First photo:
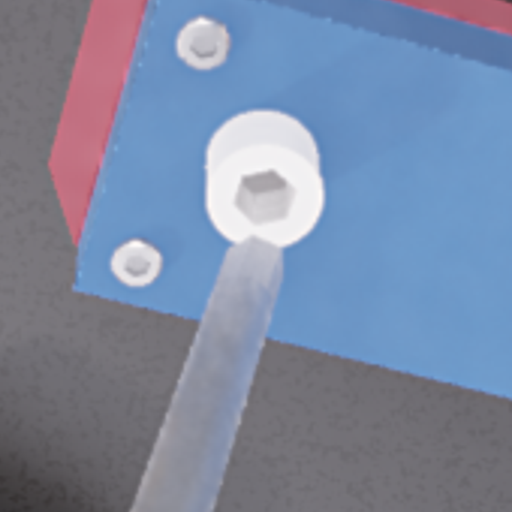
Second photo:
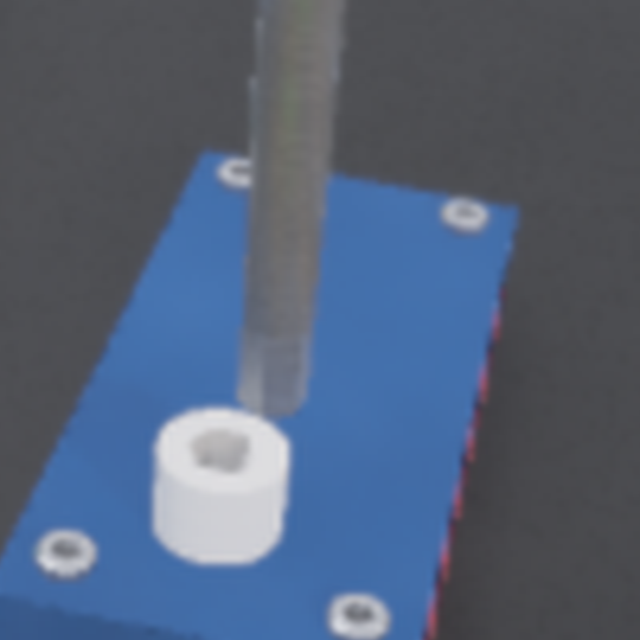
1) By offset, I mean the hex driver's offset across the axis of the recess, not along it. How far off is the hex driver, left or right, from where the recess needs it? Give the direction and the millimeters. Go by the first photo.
1.2 mm left

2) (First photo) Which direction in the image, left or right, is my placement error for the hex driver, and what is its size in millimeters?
Left, 1.2 mm

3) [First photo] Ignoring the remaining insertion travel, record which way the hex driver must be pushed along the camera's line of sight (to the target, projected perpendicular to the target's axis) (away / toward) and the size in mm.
Toward, 3.4 mm

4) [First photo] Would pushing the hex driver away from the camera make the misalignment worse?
Yes

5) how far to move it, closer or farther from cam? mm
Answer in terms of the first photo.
closer, 3.4 mm

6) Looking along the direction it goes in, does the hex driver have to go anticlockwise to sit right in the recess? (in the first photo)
No

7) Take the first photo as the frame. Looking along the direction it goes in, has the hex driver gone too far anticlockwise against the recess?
Yes

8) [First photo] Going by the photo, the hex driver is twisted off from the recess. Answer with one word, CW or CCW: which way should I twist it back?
CW

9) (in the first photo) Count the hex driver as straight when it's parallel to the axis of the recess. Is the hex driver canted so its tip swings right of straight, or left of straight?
Right

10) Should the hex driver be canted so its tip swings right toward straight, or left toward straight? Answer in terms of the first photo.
Left

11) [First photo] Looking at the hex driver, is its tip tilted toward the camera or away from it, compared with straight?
away
